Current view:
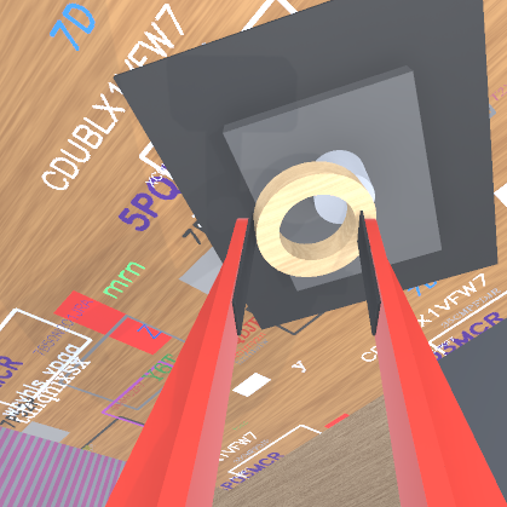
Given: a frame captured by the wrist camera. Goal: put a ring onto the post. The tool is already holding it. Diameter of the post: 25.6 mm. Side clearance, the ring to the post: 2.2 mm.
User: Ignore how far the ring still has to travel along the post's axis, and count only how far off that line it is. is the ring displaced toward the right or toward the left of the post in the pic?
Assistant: toward the left

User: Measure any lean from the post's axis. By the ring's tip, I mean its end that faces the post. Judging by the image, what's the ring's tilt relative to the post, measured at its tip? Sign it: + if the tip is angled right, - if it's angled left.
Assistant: -8.5°

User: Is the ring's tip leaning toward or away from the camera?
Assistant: It's leaning away from the camera.
